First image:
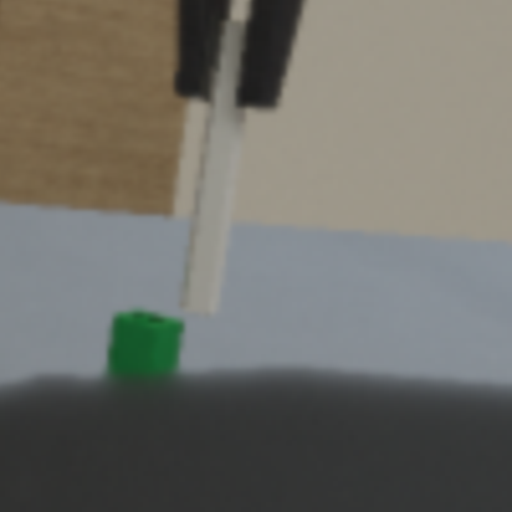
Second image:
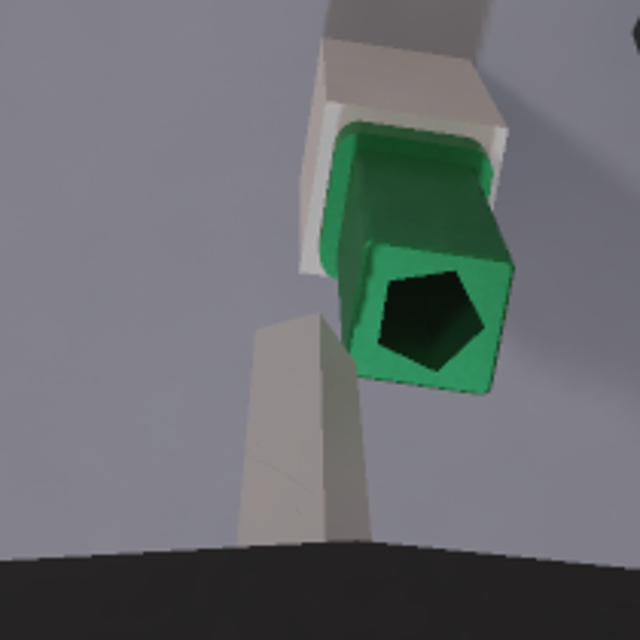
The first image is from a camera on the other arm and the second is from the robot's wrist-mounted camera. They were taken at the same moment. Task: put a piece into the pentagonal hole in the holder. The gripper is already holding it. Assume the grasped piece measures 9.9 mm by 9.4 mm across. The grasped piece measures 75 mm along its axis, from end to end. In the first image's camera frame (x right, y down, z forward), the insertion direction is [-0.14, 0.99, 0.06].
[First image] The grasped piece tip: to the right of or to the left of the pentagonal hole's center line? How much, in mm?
12 mm right

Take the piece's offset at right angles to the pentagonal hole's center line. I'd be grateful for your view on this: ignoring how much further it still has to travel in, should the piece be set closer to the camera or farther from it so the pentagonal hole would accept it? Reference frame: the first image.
farther

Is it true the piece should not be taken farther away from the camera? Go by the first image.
No

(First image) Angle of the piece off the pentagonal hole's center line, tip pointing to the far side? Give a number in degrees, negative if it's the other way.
0

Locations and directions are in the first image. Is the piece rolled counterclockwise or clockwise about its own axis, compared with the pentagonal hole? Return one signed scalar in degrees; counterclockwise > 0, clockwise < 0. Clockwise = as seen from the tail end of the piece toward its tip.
7

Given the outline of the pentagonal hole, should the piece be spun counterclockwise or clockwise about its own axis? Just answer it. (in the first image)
Clockwise

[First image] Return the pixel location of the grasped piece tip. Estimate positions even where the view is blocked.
(197, 312)

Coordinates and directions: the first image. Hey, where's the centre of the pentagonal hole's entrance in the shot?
(148, 317)

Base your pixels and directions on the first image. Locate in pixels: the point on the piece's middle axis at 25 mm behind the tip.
(211, 217)

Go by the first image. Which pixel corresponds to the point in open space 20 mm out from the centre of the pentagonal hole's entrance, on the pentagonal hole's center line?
(159, 242)

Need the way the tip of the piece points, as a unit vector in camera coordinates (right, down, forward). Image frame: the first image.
[-0.14, 0.99, 0.06]

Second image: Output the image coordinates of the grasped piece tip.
(300, 360)

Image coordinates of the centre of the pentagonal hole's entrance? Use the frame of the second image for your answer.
(428, 319)

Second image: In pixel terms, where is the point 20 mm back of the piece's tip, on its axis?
(299, 442)

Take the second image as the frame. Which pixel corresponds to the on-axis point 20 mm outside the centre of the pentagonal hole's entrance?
(445, 395)

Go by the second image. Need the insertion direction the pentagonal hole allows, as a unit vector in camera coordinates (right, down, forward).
[0.00, -0.27, 0.96]

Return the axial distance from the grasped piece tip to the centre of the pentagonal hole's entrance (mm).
3

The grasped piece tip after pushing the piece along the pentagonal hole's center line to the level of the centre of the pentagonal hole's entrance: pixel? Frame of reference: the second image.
(300, 347)

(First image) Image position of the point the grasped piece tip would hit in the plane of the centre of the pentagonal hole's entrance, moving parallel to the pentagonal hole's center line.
(196, 325)

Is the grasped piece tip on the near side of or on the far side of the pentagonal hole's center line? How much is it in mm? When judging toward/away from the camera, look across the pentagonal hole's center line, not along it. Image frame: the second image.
2 mm to the far side

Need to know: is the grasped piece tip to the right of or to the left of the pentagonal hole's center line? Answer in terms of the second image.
Left

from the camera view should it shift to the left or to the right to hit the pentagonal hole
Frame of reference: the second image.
to the right
